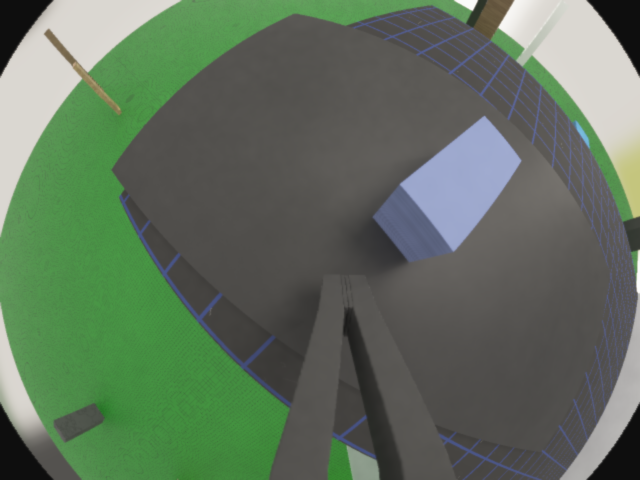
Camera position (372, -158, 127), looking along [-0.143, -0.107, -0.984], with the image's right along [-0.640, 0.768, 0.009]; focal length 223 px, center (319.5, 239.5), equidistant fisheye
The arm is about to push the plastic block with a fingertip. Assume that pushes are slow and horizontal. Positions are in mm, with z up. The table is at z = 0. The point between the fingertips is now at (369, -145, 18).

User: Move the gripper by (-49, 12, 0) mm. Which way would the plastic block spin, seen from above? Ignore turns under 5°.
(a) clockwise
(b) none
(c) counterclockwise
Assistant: b

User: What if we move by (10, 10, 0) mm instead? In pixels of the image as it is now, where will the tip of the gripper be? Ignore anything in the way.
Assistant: (344, 319)

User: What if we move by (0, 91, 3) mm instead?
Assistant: (459, 381)

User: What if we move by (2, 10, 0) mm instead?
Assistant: (356, 306)

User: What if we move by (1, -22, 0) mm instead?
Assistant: (306, 263)
